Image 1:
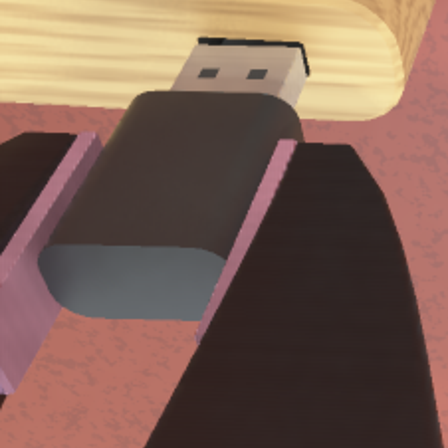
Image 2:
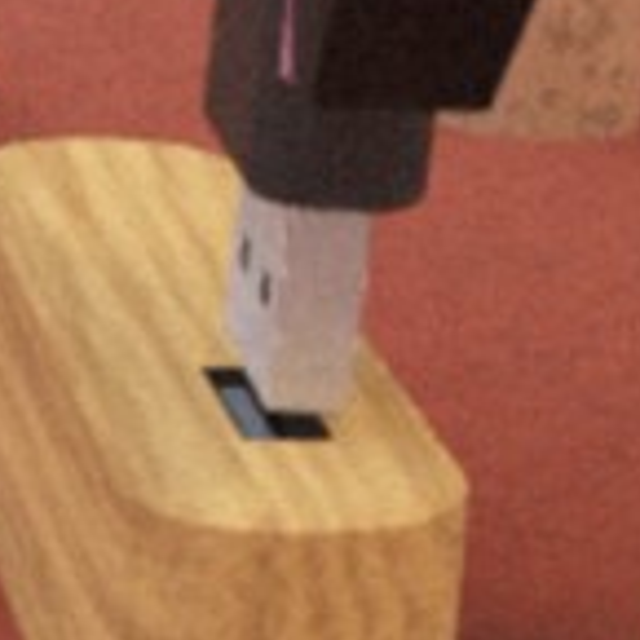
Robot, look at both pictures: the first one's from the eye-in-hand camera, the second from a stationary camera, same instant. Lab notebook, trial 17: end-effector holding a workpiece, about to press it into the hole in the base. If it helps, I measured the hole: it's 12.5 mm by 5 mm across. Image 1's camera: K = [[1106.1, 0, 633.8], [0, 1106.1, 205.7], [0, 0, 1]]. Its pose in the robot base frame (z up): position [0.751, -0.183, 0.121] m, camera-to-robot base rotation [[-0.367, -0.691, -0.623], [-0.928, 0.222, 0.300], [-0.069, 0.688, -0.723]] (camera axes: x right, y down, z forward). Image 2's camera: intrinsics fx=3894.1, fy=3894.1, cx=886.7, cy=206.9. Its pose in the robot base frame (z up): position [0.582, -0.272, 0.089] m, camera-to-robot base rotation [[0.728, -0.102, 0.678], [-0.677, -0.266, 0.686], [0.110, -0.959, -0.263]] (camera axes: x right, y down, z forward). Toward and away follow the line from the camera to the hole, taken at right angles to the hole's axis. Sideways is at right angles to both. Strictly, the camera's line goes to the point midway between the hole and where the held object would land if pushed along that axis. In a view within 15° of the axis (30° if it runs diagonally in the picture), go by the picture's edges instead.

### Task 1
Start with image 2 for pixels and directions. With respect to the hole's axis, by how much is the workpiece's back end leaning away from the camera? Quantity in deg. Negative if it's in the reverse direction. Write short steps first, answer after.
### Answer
Tip at x=284, y=371
10 mm back along its center line: x=306, y=196
If it were straight, that would be at x=297, y=193
The difference has a component of 2.0 px towards the camera
At about 5.15 px/mm, that's 2.0 / 5.15 = 0.4 mm
Its back end leans asin(0.4 / 10) = 2° that way, so its tip points away from the camera
Final answer: -2
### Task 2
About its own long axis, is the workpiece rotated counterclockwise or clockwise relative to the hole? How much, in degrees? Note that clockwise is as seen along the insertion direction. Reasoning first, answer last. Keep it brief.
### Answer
Across its tip, its midline runs from x=243, y=370 to x=325, y=372
Matched to the hole, that would run from x=243, y=370 to x=325, y=372
So it's rolled about 0°
Final answer: 0°
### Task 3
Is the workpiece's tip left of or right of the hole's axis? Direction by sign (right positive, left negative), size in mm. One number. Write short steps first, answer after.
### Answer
Tip at x=284, y=371, hole at x=265, y=402
Gap along the axis ≈ 1.9 mm
Pushed straight in, it lands at x=282, y=405
Its miss has a component of 16.6 px right
Scale that way ≈ 18.78 px/mm
Offset = 16.6 / 18.78 = 0.9 mm
Final answer: 0.9
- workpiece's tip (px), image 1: x=251, y=61
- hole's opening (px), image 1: x=254, y=57
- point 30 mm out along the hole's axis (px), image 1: x=155, y=241
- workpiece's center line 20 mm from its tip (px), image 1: x=196, y=174
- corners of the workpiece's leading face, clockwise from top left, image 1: x=194, y=43, x=300, y=46, x=307, y=79, x=204, y=76
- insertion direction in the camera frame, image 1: [0.07, -0.69, 0.72]
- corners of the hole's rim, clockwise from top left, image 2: x=198, y=365, x=287, y=364, x=336, y=440, x=243, y=442
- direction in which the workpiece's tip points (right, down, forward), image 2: [-0.16, 0.94, 0.29]
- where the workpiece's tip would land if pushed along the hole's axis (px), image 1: x=257, y=51
